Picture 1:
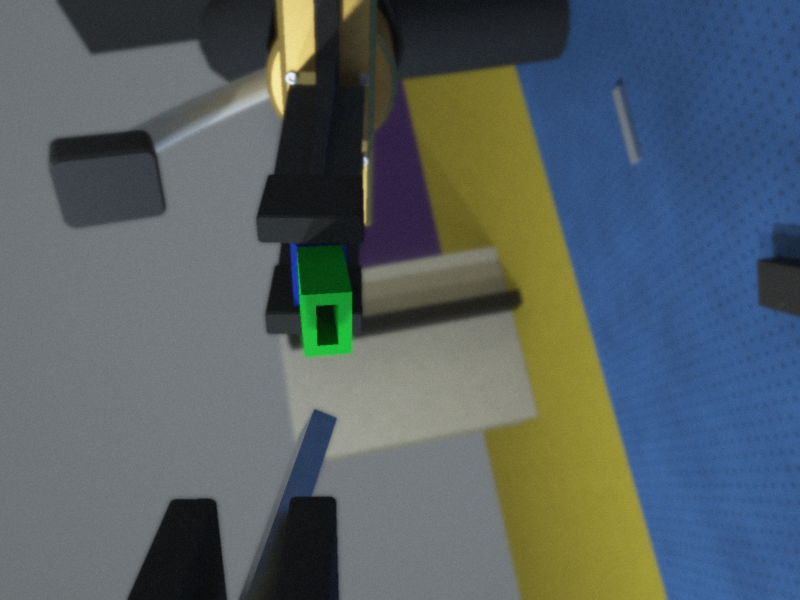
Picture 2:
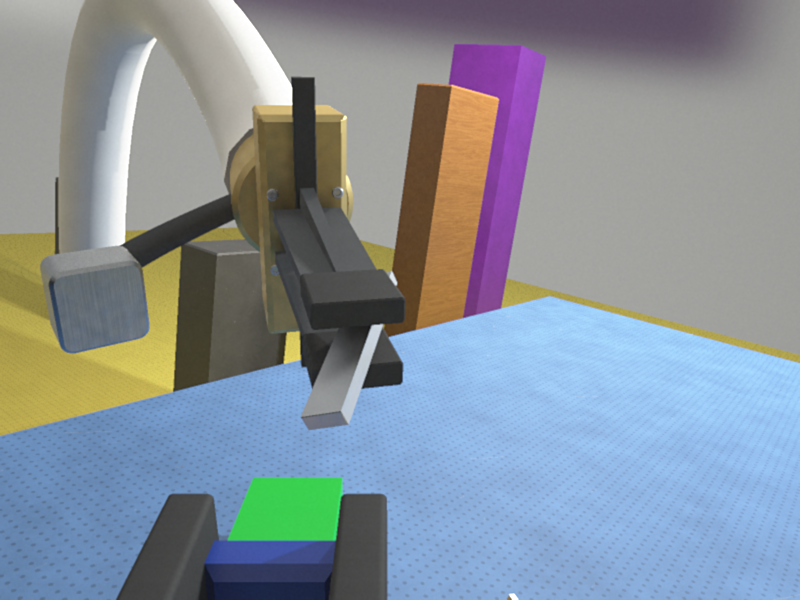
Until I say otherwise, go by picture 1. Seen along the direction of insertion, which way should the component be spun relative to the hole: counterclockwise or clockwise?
It should be spun counterclockwise.

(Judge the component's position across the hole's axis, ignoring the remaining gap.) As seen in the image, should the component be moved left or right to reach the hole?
Right

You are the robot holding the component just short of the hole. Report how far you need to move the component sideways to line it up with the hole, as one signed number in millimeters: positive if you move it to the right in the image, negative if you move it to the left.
+4.6 mm

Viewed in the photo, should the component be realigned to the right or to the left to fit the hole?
Right

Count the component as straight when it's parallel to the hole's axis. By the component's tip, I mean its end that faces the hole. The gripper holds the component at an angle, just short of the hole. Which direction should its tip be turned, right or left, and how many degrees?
Left, 22 degrees

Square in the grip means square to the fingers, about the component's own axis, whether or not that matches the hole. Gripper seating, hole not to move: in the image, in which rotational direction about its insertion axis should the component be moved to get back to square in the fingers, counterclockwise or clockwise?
Counterclockwise

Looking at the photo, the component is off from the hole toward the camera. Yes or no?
No

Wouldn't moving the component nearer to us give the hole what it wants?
Yes

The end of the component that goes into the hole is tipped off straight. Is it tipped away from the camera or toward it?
toward

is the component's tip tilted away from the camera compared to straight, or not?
no

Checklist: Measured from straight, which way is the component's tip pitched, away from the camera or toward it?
The tip is pitched 10° toward the camera.
